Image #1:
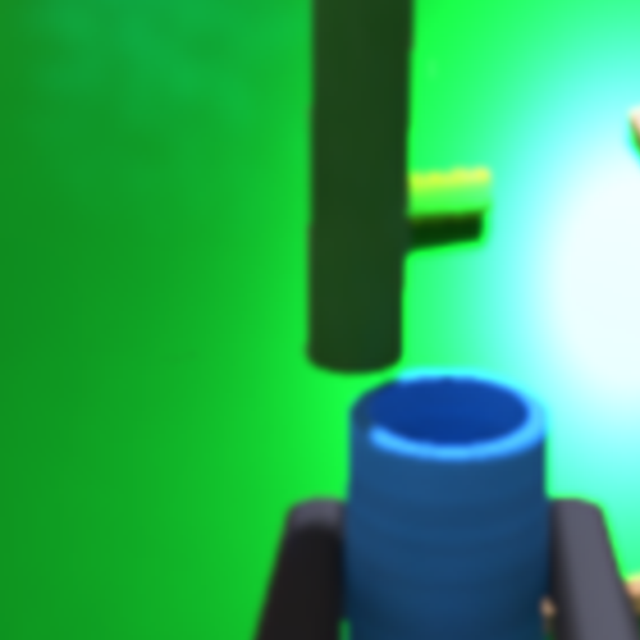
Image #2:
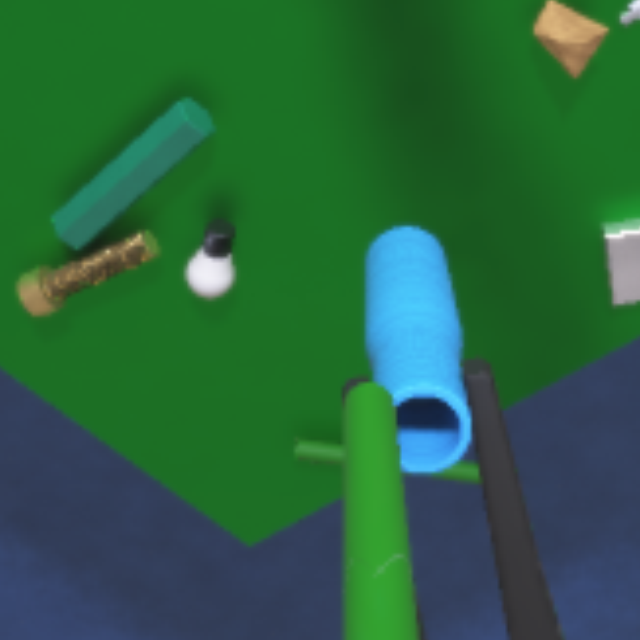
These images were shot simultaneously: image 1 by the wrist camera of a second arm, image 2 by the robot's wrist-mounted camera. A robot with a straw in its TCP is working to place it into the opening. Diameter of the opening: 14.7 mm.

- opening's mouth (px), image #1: (449, 410)
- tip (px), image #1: (355, 355)
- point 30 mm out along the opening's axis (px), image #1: (454, 85)
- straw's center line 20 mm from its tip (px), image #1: (360, 151)
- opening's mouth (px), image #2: (423, 430)
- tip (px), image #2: (369, 406)
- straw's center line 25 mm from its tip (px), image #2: (372, 466)
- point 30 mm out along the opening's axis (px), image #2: (431, 505)
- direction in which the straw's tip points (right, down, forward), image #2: [-0.05, -0.32, 0.95]
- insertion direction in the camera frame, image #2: [-0.03, -0.30, 0.95]
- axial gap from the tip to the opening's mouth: 2 mm
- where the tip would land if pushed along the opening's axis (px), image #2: (369, 402)
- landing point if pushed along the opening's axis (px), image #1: (355, 373)
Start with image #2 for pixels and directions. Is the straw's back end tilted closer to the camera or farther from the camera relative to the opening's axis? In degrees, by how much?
1° farther
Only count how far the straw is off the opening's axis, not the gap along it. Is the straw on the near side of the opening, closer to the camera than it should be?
Yes
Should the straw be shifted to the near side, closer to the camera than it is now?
No
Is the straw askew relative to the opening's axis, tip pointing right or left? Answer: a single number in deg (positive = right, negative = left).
-1
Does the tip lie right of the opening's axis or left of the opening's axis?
left
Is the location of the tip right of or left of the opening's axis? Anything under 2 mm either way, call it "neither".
left
